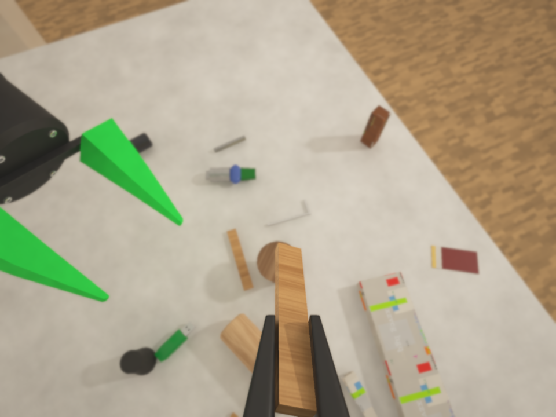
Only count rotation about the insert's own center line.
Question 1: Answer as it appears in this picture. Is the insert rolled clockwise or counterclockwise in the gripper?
clockwise
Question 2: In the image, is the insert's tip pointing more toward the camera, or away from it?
away
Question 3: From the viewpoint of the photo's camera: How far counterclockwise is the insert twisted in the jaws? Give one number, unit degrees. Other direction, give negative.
-19
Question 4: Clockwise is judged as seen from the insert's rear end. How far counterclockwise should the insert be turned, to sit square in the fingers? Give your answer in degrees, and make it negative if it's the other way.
+19
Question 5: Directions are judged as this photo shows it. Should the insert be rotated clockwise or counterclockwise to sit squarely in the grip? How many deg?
counterclockwise, 19°
